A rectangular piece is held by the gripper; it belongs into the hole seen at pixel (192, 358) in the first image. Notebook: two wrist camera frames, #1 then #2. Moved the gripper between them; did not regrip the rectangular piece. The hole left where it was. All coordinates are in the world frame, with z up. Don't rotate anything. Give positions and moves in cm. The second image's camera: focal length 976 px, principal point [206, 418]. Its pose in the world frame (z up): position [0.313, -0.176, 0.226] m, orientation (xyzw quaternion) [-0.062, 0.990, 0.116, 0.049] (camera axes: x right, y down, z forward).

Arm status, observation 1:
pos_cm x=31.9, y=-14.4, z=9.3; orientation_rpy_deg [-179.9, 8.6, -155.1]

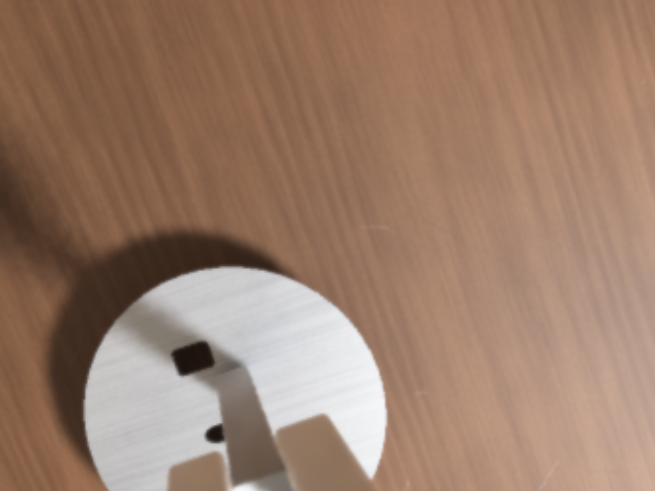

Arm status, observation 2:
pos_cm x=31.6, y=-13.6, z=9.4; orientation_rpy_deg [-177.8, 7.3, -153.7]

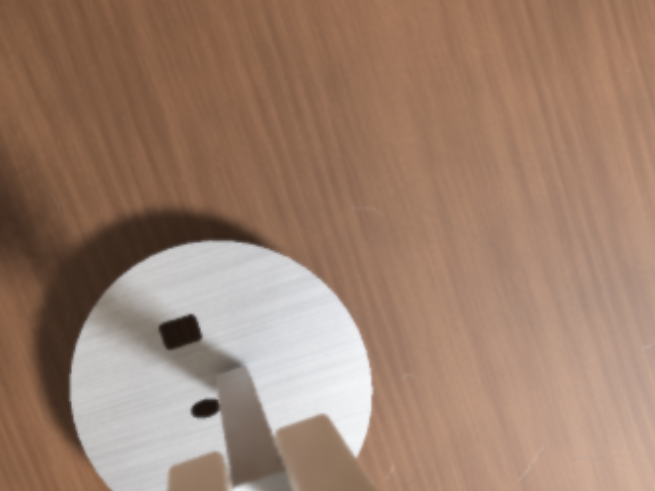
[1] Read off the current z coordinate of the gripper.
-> 9.4
